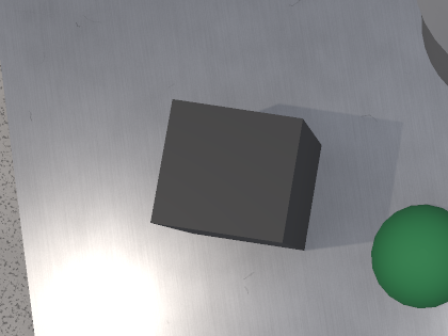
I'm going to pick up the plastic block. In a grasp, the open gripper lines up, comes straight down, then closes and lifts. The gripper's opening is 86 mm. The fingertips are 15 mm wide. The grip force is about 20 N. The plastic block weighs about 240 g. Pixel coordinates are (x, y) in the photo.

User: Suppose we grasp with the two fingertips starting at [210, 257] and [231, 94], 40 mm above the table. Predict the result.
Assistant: It's held firmly, and lifts cleanly.
